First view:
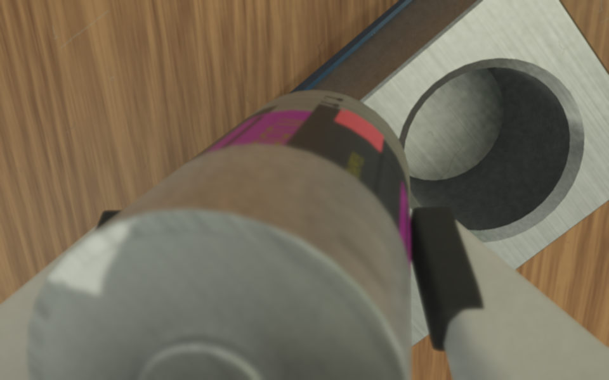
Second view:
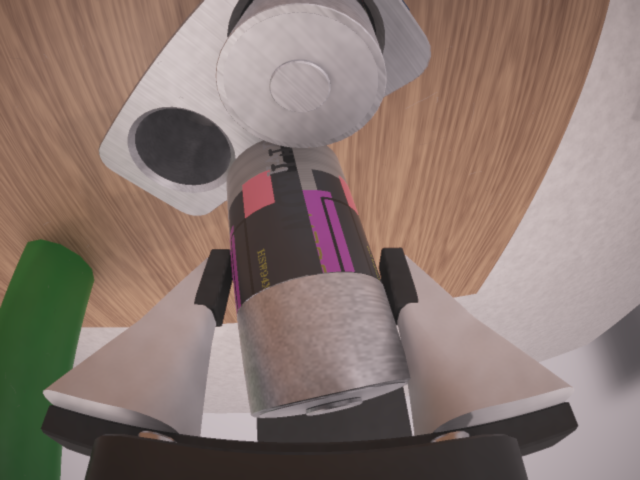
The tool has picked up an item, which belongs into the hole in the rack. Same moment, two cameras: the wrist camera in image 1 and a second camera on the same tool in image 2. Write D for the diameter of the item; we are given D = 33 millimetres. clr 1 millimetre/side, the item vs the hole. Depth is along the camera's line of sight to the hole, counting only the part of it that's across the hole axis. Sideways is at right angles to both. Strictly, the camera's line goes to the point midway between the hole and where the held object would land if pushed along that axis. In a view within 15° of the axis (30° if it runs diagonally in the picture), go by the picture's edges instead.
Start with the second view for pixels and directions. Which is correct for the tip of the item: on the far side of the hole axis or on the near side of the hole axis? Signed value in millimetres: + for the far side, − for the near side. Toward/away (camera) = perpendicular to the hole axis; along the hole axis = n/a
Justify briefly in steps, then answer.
The second view: leading end at [284, 179], hole at [179, 154]
The first view: leading end at [316, 181], hole at [490, 155]
Let g be the gap along the axis, d the offset away from the second view's camera, and s the offset to the right in the second view
s ≈ 33.5 mm
In the second view it looks -5.0 mm out along the axis: 0.72 g + 0.68 d - 0.14 s = -5.0
In the first view it looks 21.5 mm across the axis (down is positive): -0.98 d + 0.21 s = 21.5
Solving: g = 13.5 mm, d = -14.8 mm
=> -14.8
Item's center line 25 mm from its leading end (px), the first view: [290, 233]
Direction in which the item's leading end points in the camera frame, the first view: [0.17, -0.31, 0.93]
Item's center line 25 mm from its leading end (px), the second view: [299, 253]
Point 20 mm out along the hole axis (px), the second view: [161, 200]
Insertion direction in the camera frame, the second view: [0.01, -0.83, 0.56]
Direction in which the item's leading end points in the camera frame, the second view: [-0.21, -0.82, 0.54]
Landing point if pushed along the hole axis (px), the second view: [287, 149]
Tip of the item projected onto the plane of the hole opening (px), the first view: [311, 161]
